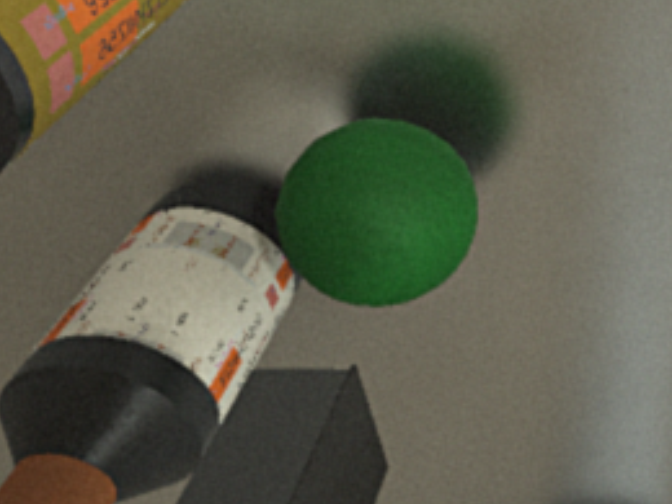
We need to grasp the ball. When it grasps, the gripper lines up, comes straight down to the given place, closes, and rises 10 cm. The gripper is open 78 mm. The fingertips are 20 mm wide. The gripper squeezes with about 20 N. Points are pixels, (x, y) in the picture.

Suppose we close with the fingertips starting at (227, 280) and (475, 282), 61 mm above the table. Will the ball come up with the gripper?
No
